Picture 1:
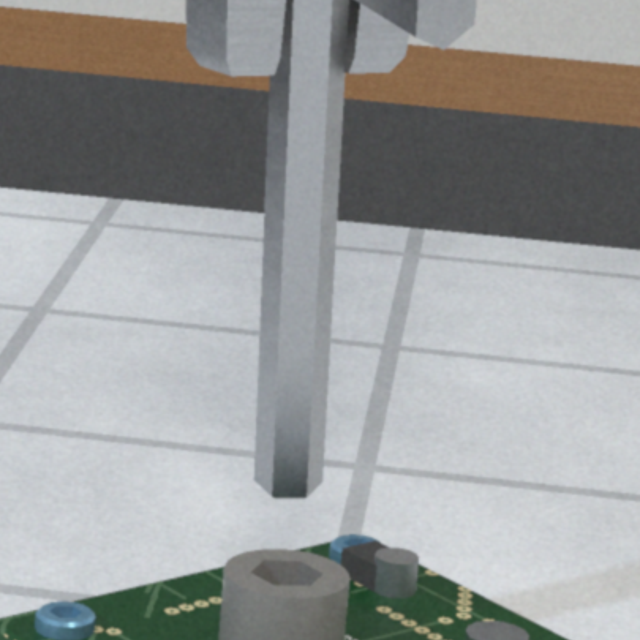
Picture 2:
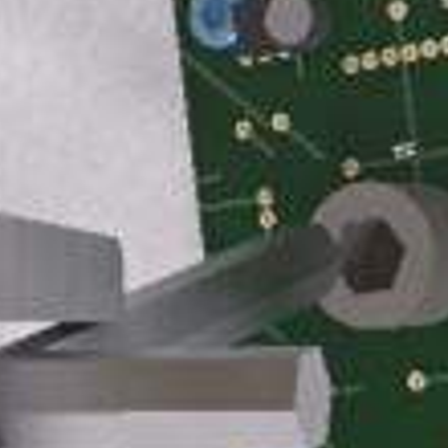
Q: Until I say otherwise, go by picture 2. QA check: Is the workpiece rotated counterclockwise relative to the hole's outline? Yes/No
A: No
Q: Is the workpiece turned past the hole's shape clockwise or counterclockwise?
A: clockwise
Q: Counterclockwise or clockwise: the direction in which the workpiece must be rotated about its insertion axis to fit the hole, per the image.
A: counterclockwise
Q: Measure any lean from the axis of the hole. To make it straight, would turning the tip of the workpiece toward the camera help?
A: Yes
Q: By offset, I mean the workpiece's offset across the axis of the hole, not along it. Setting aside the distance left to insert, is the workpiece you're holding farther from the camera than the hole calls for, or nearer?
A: Farther
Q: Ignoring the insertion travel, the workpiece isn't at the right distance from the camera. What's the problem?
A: It's too far from the camera.
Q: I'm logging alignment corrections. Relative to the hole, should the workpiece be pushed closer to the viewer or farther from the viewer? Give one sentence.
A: It should be pushed closer to the viewer.
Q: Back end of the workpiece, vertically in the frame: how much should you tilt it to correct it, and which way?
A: 9°, up
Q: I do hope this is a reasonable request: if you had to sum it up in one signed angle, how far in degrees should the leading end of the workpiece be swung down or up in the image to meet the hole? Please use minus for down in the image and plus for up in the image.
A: -9°
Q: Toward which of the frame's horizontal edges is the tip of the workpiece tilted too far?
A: Toward the top edge
